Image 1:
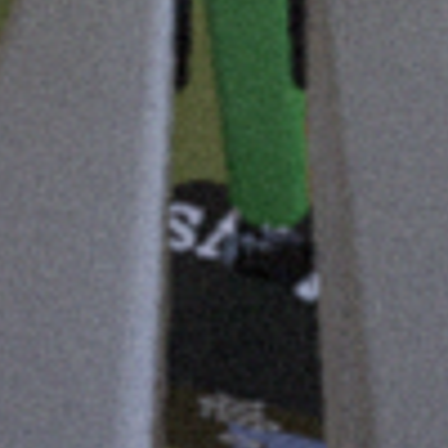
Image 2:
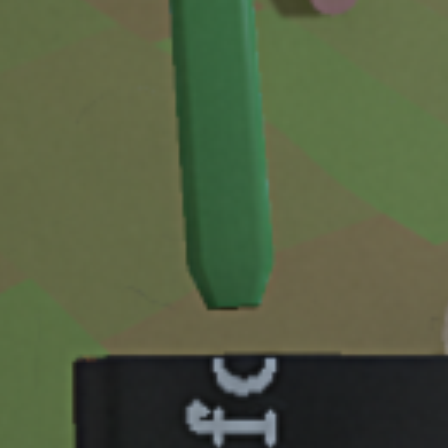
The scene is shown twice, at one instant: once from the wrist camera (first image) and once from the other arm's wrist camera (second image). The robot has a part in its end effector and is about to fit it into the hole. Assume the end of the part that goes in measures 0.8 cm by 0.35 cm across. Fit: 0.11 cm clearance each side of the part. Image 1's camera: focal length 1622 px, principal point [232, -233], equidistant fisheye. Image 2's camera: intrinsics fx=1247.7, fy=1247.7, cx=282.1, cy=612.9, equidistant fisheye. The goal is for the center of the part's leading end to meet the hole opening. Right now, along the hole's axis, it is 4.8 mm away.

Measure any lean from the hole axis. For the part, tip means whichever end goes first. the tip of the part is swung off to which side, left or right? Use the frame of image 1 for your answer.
right
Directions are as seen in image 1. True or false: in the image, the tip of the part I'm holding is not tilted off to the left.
True
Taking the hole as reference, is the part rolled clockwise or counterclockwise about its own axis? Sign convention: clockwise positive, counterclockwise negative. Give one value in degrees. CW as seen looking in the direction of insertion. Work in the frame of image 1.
-2
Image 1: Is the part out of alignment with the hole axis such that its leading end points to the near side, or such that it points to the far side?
Near side
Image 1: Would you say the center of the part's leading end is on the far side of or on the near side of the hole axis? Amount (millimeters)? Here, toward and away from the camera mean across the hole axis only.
Far side, 2.4 mm
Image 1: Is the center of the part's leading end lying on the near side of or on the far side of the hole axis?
Far side
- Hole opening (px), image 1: [269, 255]
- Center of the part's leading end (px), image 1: [270, 218]
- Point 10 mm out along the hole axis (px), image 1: [272, 223]
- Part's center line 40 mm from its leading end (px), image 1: [252, 12]
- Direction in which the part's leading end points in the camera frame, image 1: [0.05, 0.65, 0.76]
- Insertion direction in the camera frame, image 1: [0.00, 0.58, 0.81]
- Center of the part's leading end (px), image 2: [234, 307]
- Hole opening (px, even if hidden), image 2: [240, 359]
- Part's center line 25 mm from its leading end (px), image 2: [215, 52]
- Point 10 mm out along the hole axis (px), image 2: [240, 249]
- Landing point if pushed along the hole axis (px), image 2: [234, 360]
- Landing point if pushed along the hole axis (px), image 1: [269, 233]
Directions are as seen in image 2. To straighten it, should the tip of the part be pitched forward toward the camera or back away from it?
The tip should be pitched back away from the camera.
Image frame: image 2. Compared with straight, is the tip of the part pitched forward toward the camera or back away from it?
The tip is pitched forward toward the camera.
